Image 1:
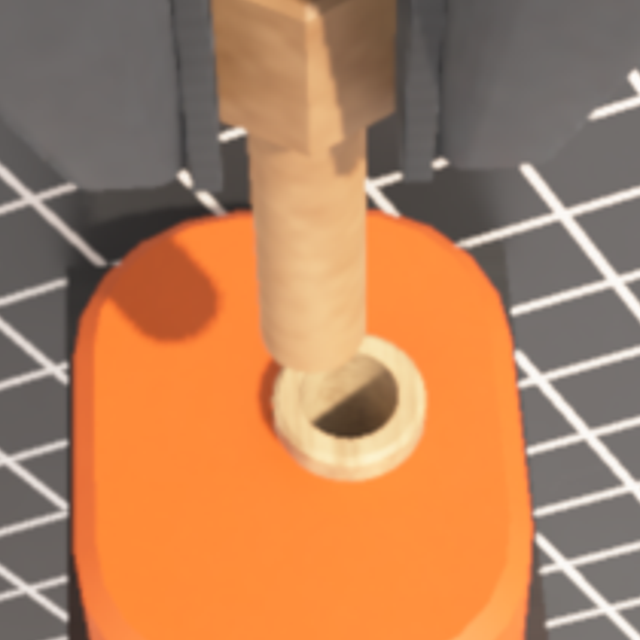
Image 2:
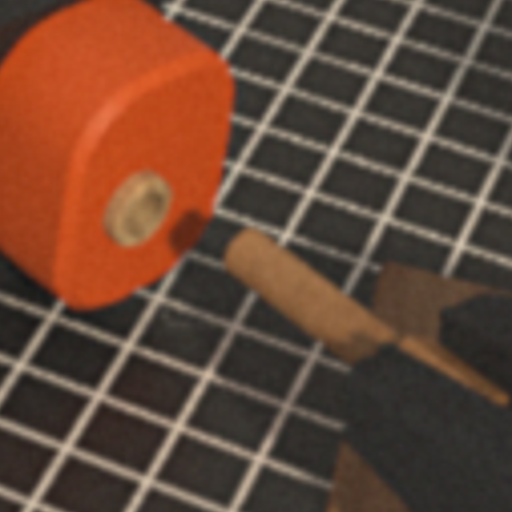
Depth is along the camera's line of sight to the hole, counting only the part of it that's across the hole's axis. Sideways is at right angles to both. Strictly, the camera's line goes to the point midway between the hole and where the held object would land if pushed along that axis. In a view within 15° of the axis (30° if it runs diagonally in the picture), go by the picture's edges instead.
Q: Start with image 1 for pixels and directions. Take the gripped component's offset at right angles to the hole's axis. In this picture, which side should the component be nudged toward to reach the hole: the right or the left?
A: It should be nudged toward the right.
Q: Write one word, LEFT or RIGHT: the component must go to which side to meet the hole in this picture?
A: RIGHT
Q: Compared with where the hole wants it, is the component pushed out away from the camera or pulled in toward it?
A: Pulled in
